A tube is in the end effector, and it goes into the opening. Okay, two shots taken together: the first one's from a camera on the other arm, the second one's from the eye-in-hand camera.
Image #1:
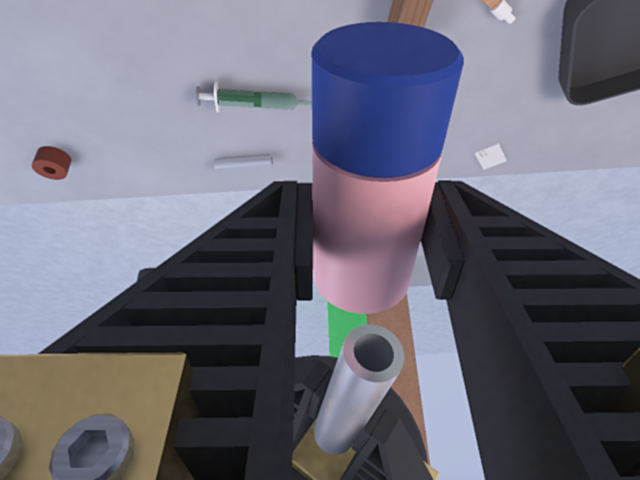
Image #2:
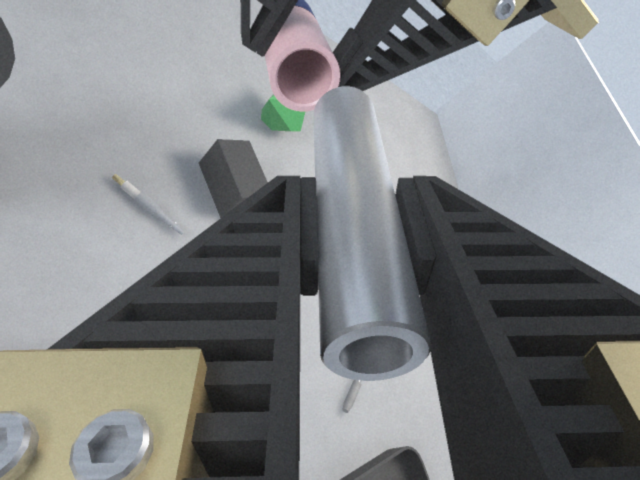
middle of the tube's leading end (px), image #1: (373, 352)
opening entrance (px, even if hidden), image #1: (361, 273)
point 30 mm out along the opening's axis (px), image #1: (352, 357)
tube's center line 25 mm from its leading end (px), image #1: (352, 394)
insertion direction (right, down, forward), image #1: [0.01, -0.71, -0.71]
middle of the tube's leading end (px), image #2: (343, 116)
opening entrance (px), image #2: (305, 78)
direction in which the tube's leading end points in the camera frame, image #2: [-0.03, -0.70, 0.71]
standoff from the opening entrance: 21 mm
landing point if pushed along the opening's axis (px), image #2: (326, 74)
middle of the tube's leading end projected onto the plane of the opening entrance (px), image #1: (385, 289)
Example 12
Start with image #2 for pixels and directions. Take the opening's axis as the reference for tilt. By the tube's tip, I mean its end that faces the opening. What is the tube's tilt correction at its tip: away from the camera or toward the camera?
The tip needs 3° toward the camera.
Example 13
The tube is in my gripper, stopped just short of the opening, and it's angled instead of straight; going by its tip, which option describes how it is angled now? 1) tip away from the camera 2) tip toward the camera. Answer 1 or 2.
1
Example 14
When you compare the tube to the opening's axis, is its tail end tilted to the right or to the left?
left
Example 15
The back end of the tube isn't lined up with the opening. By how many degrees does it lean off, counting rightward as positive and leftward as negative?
-8°
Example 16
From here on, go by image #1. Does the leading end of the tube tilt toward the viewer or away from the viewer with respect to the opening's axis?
toward
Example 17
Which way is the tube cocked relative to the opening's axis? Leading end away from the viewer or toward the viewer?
toward
